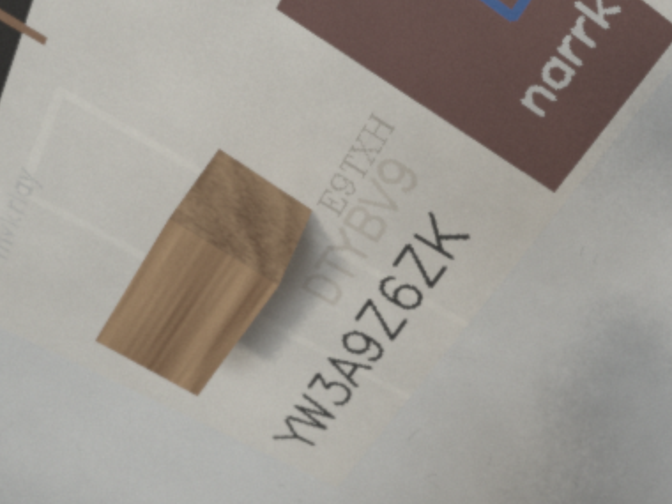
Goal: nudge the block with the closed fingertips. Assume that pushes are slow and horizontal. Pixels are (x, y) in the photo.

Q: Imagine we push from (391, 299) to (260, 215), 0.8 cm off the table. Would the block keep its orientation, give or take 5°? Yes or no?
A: No
